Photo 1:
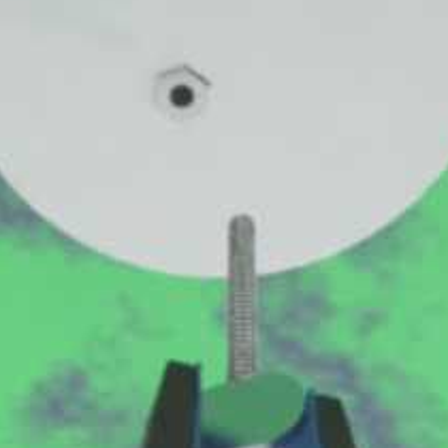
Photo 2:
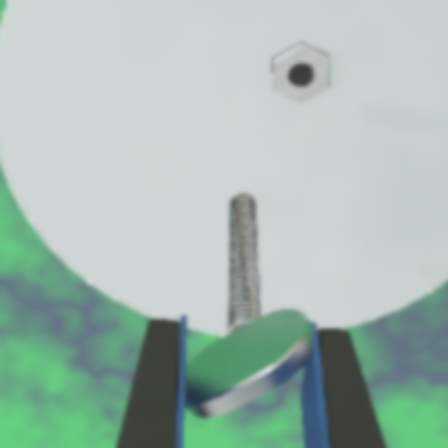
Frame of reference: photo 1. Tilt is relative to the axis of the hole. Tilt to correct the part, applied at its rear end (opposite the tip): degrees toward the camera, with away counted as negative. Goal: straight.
6°
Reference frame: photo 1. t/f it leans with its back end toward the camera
false
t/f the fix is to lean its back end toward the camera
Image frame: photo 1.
true
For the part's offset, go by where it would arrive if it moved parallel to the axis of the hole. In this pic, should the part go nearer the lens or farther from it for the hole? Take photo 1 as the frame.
Nearer
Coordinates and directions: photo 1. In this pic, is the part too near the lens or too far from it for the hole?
Too far
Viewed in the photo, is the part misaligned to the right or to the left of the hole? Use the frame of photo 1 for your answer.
Right
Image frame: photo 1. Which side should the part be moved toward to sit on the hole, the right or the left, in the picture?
left
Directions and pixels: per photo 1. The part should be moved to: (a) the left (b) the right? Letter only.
a
